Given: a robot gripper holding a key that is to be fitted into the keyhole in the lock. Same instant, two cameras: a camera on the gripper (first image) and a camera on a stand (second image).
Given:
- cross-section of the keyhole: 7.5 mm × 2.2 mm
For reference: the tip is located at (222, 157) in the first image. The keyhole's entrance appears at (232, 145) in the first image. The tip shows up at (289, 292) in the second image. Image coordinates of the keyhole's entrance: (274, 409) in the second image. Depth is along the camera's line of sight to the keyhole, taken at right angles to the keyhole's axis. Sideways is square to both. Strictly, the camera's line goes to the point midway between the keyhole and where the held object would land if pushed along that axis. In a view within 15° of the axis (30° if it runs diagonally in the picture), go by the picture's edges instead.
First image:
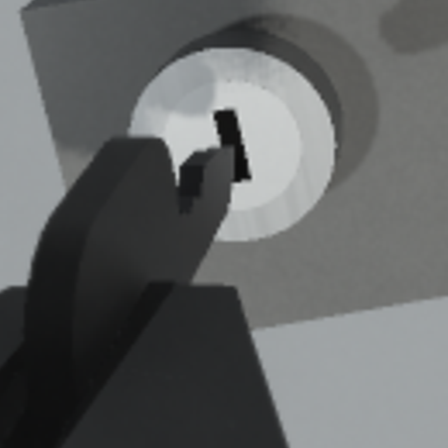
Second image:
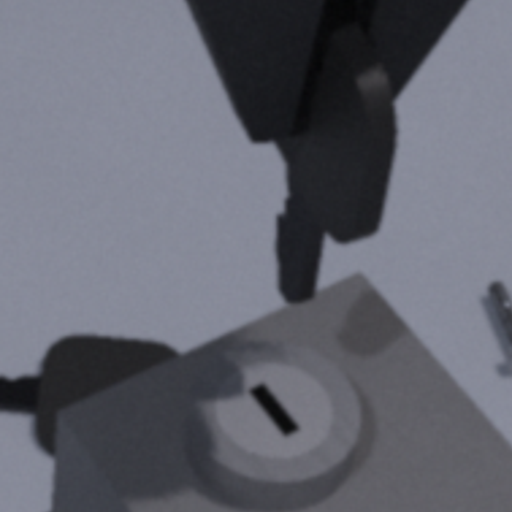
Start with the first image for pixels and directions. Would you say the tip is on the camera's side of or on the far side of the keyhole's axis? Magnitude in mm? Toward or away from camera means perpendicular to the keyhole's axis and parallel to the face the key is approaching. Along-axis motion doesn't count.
camera's side, 5.0 mm

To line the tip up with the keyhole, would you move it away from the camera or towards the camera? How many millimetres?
away, 5.0 mm

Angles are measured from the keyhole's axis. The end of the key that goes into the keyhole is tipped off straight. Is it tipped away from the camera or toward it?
toward

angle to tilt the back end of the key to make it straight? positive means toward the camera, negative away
+3°

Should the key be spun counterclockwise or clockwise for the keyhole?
Counterclockwise

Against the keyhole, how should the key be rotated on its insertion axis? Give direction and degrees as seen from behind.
Anticlockwise 10°
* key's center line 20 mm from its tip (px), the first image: (163, 261)
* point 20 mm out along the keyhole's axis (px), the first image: (186, 228)
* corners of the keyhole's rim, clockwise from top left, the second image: (247, 390), (263, 382), (300, 429), (284, 437)
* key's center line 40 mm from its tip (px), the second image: (328, 49)
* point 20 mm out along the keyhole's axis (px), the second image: (293, 297)
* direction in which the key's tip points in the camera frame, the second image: [-0.04, 0.66, 0.75]
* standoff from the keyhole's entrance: 14.9 mm
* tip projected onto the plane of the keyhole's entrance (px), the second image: (275, 374)
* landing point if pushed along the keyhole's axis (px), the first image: (253, 101)

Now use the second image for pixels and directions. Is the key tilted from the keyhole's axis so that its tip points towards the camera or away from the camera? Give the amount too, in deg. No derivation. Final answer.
away, 3°

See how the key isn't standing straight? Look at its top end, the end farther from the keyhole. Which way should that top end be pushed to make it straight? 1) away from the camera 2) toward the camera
1
